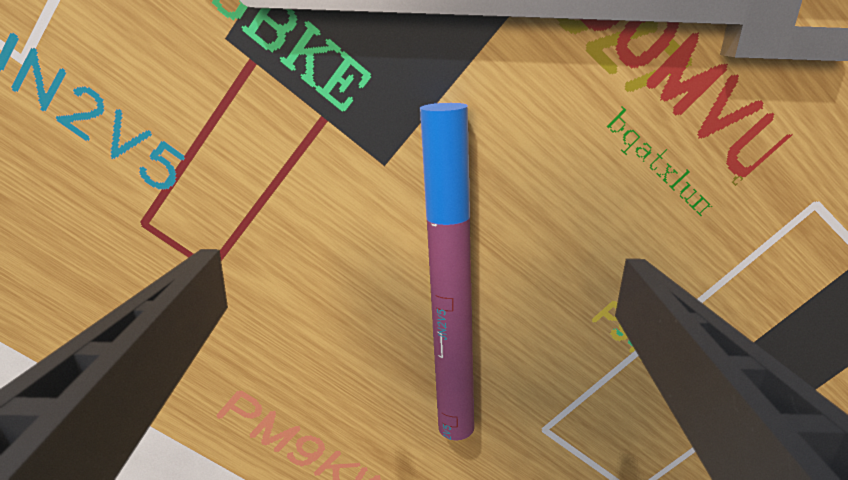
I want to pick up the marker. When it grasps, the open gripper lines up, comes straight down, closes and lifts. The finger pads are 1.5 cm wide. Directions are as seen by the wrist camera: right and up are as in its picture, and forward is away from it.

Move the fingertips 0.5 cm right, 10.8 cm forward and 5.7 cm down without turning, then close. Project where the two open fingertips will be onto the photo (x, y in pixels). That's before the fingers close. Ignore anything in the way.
[328, 390] and [539, 395]

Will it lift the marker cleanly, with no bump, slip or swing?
Yes
